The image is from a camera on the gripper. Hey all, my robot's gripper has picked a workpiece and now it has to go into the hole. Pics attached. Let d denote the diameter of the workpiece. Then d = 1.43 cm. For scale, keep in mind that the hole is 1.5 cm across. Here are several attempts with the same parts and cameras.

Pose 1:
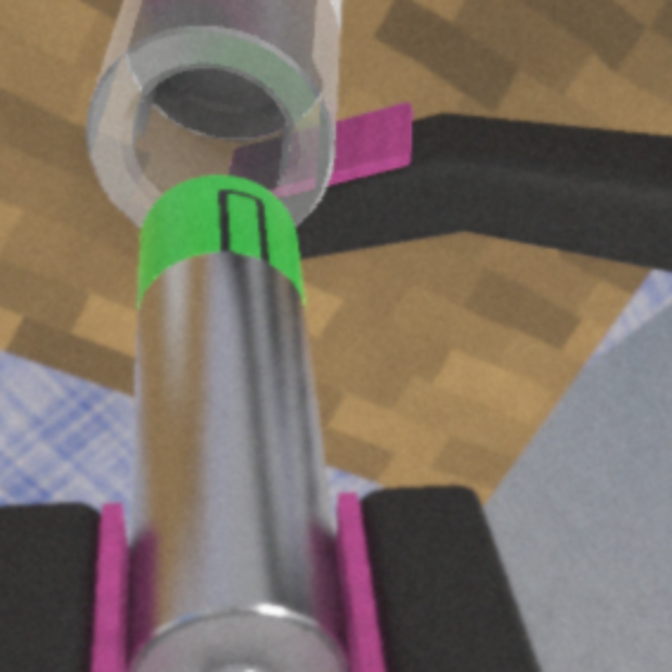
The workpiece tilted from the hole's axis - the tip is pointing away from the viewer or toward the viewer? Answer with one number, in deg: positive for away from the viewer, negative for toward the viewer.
2
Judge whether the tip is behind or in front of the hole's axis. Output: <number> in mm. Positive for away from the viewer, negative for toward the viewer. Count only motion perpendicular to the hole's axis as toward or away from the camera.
4.1
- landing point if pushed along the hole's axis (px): [226, 191]

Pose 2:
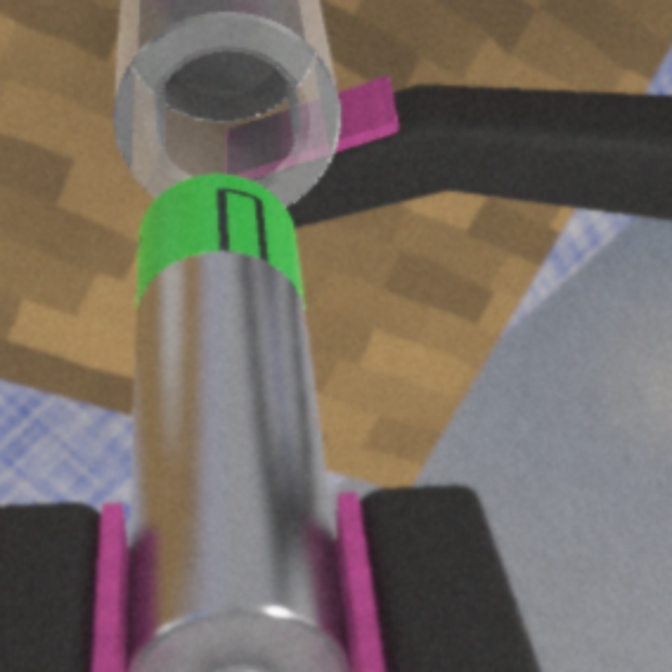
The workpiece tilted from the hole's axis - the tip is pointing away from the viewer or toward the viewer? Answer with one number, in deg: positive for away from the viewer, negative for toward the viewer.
0
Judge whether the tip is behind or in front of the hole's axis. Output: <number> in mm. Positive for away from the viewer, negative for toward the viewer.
0.4
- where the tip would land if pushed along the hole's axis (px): [211, 129]

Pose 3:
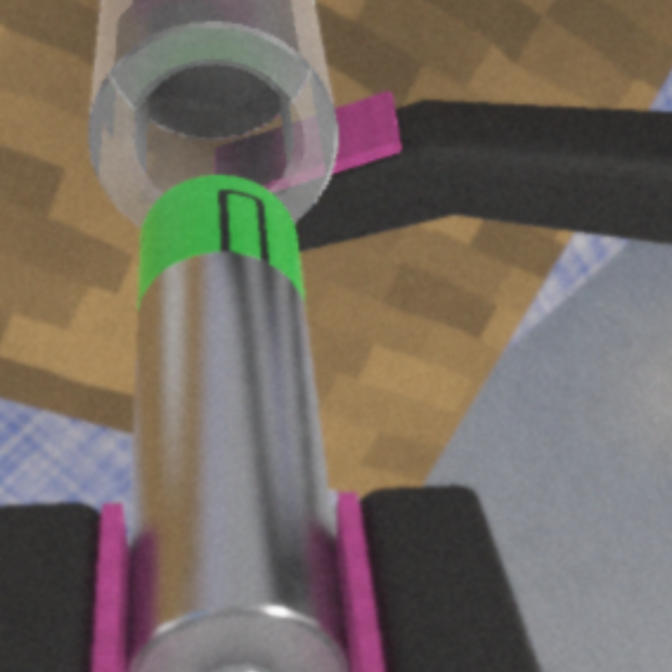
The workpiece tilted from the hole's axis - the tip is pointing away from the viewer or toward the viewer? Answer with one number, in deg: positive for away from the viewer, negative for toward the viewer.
0
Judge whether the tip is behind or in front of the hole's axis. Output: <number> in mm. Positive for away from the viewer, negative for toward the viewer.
4.8
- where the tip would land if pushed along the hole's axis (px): [216, 191]

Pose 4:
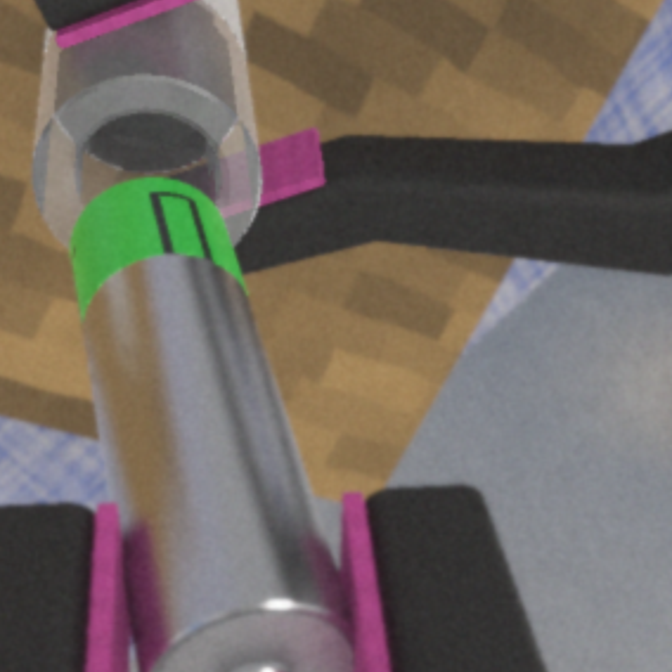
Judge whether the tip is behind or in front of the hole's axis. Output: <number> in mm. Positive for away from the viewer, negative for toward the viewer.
-3.6
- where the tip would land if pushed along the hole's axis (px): [147, 153]

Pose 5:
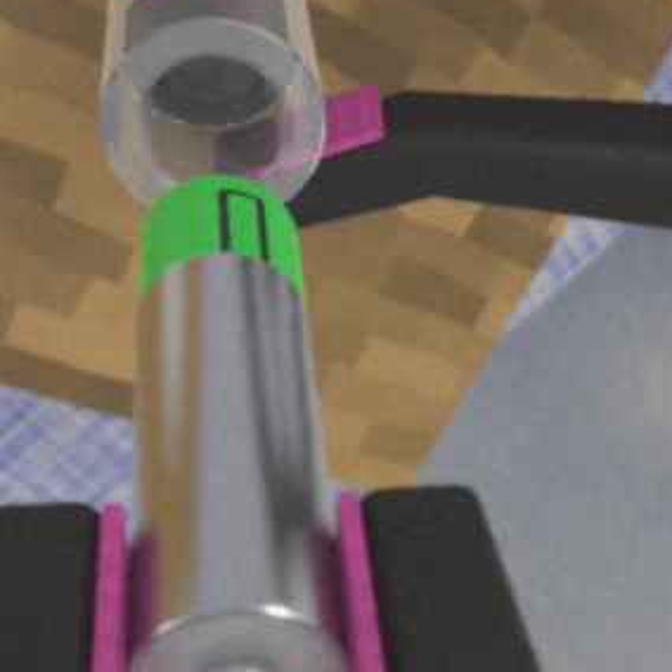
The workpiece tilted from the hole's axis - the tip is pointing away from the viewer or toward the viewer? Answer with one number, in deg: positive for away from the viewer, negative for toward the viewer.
0
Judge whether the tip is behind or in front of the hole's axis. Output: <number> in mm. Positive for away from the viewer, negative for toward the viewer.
0.0
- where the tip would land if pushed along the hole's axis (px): [213, 130]

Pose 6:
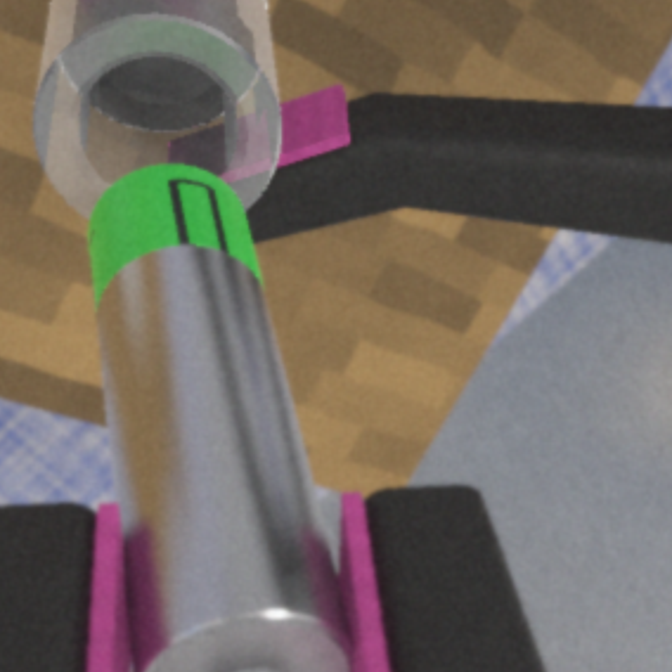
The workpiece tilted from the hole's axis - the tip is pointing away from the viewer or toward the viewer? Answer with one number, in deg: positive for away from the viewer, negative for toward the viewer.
-2
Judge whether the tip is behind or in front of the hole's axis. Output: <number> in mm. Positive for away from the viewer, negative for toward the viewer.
3.3
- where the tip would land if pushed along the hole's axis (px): [168, 169]

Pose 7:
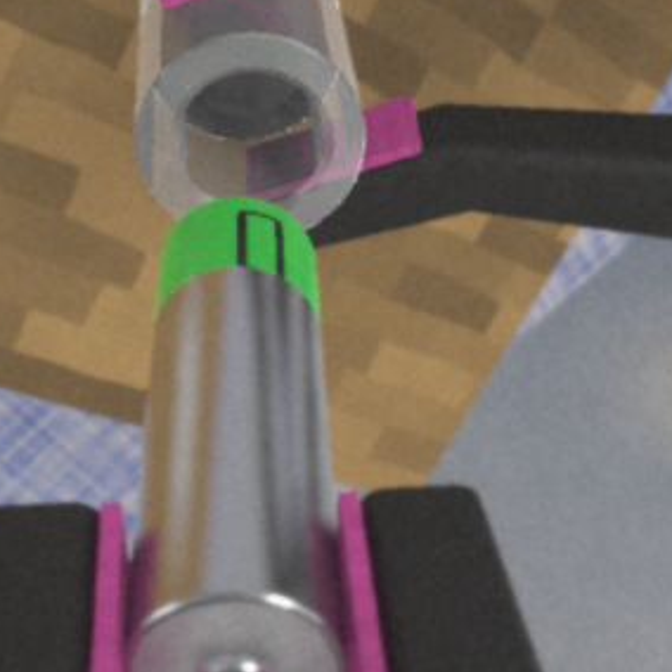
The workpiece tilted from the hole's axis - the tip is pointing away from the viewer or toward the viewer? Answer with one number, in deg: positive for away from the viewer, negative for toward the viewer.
4
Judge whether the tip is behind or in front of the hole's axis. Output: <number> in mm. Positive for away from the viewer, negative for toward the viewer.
2.5
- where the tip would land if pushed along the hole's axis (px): [232, 170]

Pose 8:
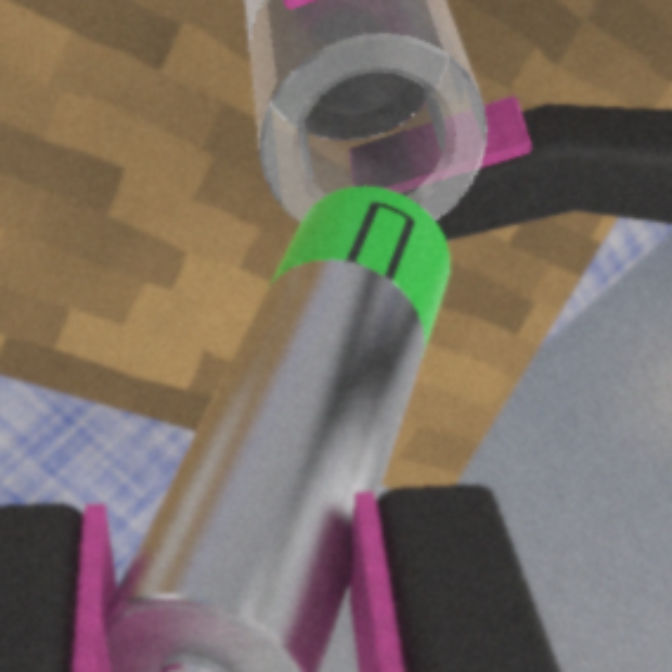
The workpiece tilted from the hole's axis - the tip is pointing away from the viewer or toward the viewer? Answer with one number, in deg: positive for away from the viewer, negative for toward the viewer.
5
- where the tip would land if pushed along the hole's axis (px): [351, 147]
